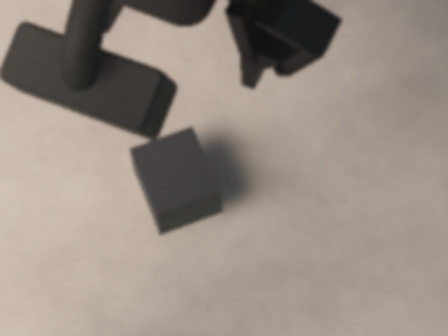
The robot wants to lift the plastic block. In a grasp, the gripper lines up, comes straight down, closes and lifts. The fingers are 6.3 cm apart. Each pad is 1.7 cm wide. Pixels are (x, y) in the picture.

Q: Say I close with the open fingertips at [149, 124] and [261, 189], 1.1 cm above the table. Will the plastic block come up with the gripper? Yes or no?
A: No
